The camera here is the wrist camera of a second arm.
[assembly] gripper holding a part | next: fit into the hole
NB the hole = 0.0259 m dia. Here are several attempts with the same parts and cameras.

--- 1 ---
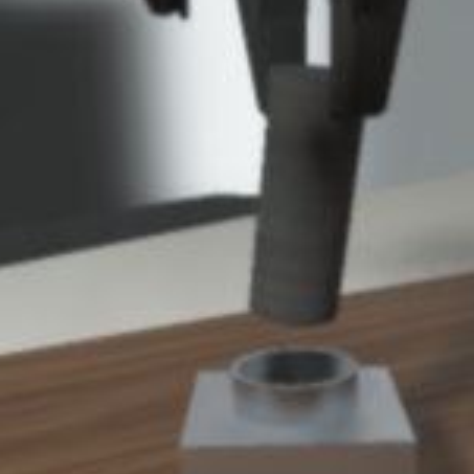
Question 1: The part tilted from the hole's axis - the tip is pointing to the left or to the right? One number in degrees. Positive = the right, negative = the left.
-7
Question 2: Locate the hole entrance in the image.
(293, 366)

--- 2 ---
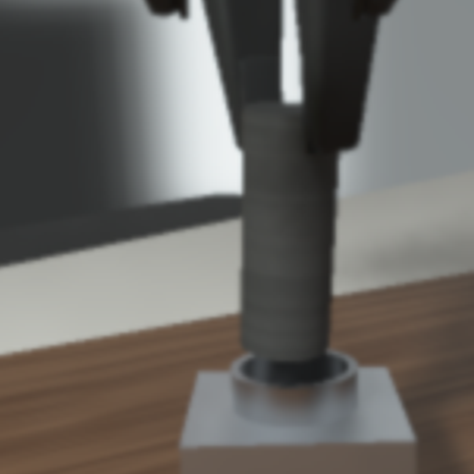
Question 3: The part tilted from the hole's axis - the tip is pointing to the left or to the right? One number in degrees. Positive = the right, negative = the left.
-3
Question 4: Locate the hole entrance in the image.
(293, 366)

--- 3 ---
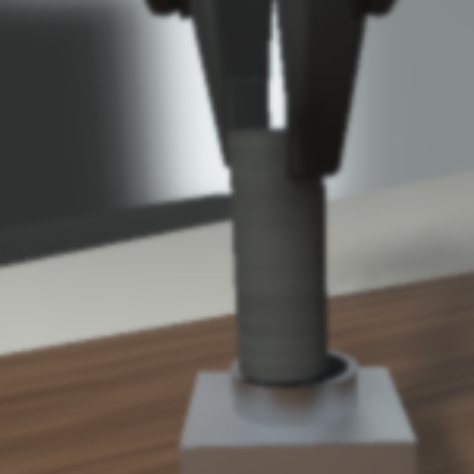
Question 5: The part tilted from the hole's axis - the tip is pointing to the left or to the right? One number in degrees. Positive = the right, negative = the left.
0
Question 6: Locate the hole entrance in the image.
(293, 366)
